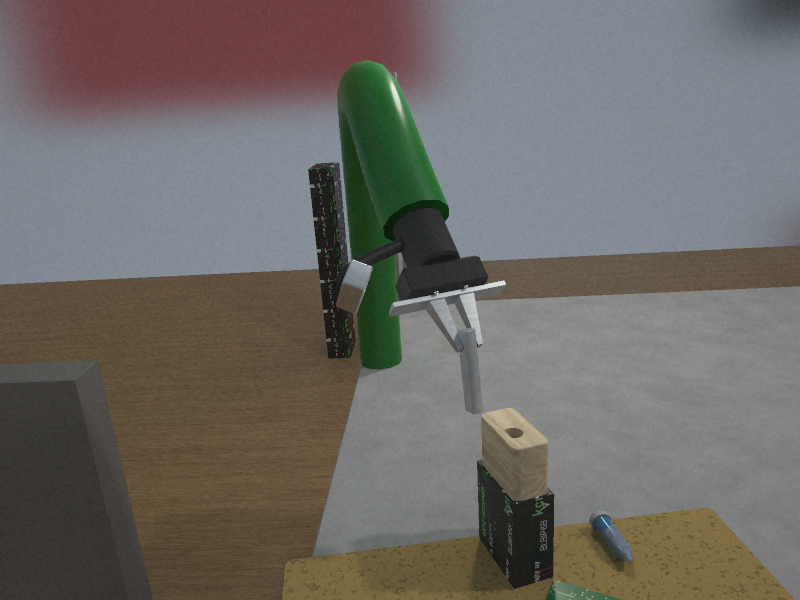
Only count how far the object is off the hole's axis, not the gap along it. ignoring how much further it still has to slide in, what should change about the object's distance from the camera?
make it closer
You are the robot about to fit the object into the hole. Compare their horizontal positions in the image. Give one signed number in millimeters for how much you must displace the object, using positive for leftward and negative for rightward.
-38.6 mm
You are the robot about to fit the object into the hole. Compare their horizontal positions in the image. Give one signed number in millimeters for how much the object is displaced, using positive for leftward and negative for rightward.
+38.6 mm
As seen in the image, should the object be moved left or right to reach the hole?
Right
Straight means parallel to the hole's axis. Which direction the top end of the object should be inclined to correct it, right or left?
It should be inclined to the right.
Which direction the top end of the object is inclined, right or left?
It is inclined to the left.
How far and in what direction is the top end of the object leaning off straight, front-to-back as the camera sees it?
10° away from the camera
